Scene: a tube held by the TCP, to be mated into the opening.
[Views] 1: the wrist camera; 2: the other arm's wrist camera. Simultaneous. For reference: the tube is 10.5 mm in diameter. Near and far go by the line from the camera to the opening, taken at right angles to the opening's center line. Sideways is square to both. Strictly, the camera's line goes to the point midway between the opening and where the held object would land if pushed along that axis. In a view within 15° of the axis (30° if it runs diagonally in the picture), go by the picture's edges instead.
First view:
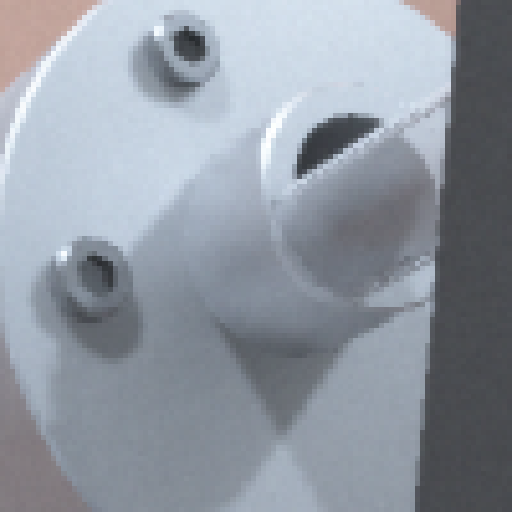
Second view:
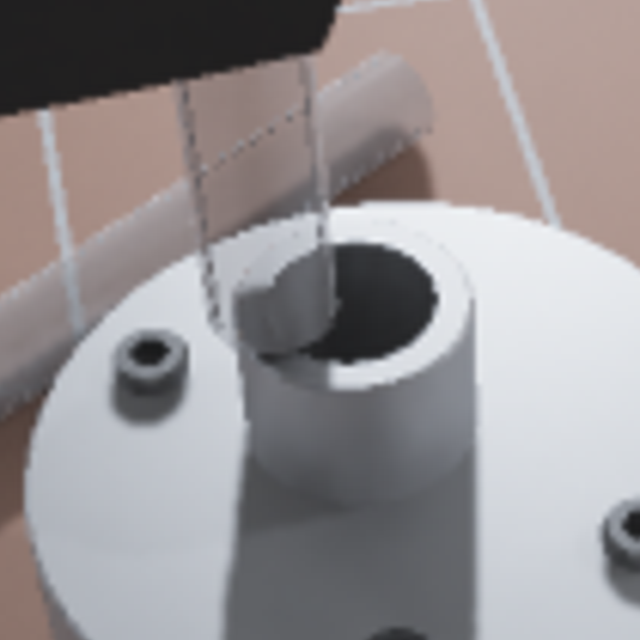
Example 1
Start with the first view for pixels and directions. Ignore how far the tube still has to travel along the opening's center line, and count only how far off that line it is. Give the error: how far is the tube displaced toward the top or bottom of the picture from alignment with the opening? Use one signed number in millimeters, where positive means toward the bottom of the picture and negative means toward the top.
+1.6 mm
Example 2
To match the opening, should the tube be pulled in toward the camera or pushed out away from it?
Pushed out
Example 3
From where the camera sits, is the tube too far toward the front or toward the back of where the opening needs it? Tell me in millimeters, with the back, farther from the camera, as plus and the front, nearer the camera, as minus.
-6.3 mm
